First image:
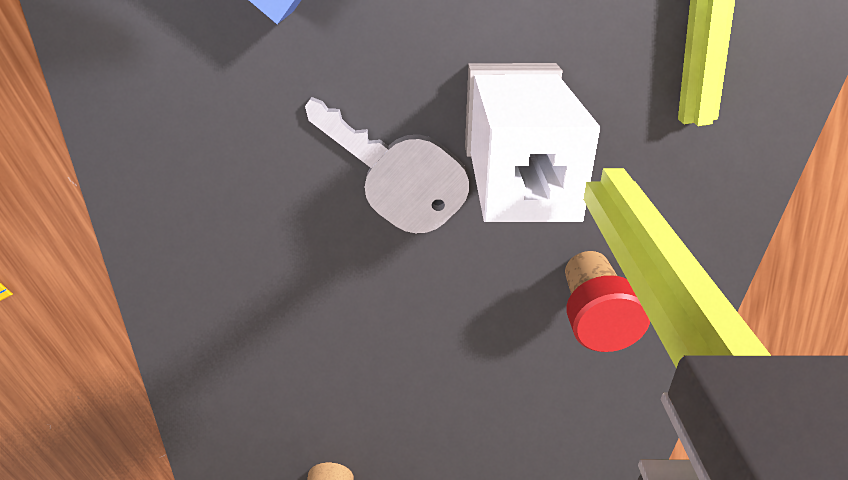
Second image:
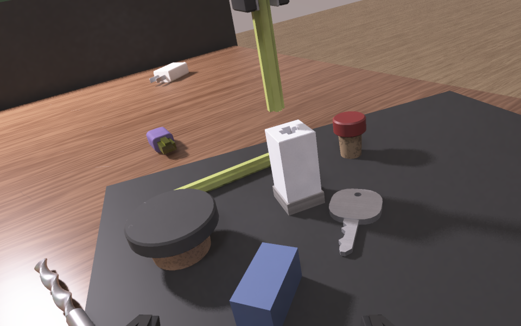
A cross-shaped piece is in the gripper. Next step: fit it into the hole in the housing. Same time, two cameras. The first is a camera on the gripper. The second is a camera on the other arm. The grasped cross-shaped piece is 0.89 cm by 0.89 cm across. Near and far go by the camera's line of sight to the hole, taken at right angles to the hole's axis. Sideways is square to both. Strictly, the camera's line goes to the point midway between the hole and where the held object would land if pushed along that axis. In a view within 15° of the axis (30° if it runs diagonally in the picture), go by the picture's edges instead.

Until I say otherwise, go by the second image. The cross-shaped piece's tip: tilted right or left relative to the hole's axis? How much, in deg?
0 deg

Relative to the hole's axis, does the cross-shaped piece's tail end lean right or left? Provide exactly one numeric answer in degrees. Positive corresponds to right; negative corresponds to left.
0

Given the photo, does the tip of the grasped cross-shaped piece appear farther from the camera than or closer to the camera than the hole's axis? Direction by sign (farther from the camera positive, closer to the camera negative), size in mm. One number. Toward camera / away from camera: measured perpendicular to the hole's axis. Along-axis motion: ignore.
10

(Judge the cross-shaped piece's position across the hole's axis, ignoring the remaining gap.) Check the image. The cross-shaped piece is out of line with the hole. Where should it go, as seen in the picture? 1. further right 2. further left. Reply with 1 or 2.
1

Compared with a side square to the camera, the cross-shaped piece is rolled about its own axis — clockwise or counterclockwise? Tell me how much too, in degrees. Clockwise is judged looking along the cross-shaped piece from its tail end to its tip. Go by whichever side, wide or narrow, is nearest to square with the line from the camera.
Can't tell exactly from this view: somewhere between 5 deg clockwise and 24 deg counterclockwise. A closer look or another angle would help.

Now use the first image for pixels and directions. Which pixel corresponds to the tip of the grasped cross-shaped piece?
[608, 189]

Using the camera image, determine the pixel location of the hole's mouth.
[539, 177]

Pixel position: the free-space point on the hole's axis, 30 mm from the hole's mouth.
[575, 260]

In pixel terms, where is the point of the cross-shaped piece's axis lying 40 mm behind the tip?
[705, 336]

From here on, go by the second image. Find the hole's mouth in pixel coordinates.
[289, 130]

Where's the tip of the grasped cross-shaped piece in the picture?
[276, 109]

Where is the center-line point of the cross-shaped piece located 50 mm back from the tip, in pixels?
[261, 15]

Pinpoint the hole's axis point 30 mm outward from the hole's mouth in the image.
[281, 76]

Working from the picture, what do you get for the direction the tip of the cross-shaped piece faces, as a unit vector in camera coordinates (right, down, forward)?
[0.16, 0.87, 0.46]

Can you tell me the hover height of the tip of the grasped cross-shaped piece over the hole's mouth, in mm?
9 mm

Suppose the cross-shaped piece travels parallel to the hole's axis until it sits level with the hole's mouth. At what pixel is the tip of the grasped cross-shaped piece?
[278, 124]

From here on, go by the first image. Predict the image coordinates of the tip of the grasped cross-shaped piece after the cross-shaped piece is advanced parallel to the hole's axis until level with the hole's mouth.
[594, 168]

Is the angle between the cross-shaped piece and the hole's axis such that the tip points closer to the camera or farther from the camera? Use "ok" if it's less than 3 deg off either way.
ok
